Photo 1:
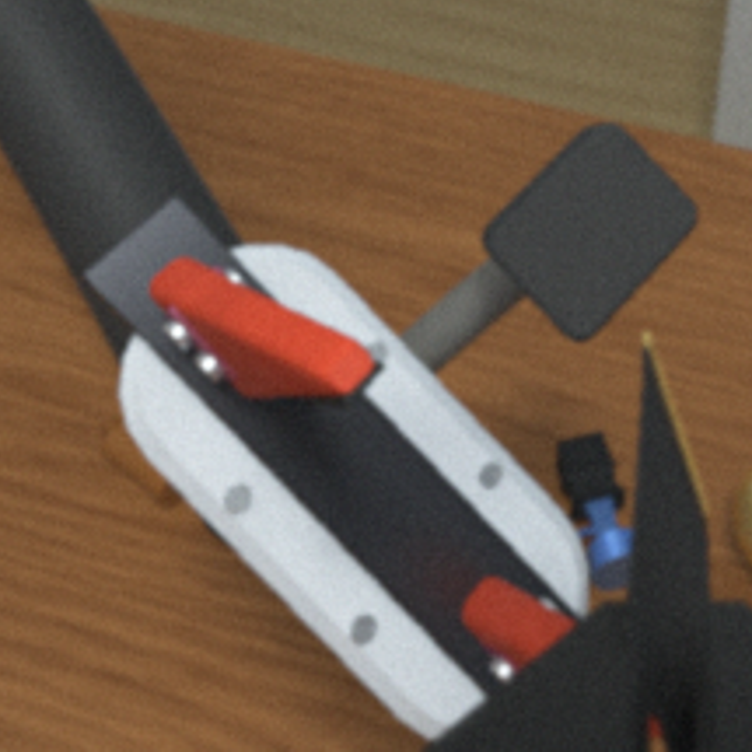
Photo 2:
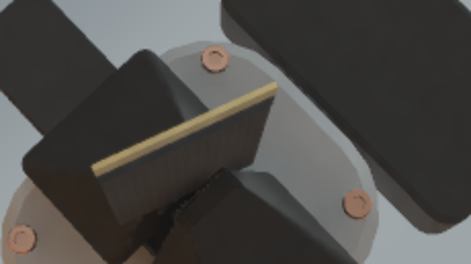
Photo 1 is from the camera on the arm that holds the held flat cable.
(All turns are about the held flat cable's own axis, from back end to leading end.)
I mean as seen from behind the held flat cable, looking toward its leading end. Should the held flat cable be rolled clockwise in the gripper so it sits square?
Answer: yes
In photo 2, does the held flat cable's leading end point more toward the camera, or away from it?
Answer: toward
